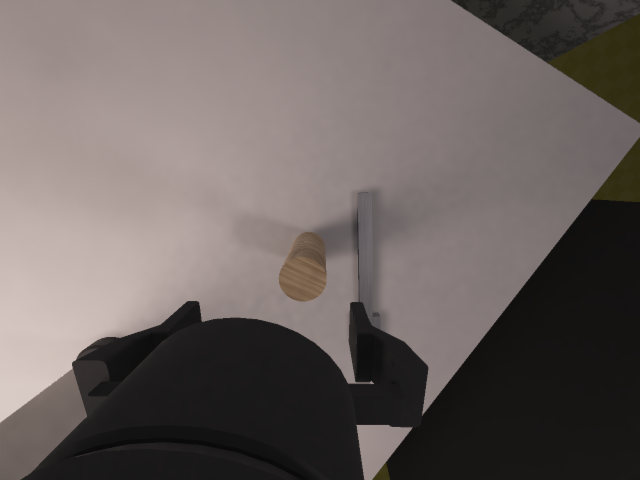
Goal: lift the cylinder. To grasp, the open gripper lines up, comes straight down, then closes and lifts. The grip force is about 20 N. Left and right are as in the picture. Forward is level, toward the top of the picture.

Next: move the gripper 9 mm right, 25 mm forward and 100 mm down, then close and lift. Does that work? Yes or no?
No

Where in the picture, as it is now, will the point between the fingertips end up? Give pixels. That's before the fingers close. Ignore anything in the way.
[304, 236]

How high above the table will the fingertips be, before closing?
76 mm

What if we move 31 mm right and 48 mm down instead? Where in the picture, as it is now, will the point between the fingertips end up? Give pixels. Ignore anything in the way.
[330, 284]

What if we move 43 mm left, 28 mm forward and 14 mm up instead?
[172, 284]

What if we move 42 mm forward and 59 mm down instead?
[288, 226]

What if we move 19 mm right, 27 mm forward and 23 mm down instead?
[312, 262]

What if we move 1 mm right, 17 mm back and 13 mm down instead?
[282, 334]

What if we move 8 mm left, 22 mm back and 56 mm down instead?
[280, 306]

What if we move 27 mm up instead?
[263, 358]
